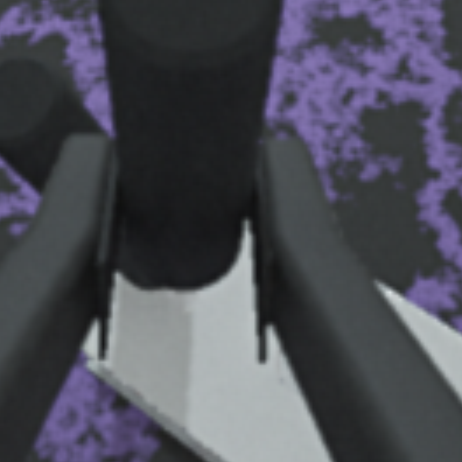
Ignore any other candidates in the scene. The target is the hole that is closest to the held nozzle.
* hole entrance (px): [309, 361]
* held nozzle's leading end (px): [183, 305]
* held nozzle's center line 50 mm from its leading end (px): [186, 198]
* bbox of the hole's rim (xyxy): [274, 326, 344, 397]
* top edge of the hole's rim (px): [307, 326]
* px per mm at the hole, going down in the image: 5.9
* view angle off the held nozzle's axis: 14 degrees
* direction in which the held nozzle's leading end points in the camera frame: [-0.01, 0.42, 0.91]
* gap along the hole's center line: 36.4 mm
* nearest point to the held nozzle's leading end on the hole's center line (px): [260, 297]
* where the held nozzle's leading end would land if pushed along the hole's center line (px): [243, 367]

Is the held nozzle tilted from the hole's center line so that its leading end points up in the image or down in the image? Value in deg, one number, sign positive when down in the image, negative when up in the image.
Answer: -4

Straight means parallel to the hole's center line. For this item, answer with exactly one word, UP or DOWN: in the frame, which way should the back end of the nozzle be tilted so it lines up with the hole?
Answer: UP

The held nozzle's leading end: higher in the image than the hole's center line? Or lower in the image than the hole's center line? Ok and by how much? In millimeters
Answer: lower, 0.1 mm

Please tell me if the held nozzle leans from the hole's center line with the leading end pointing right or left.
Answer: left
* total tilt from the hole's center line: 17 degrees
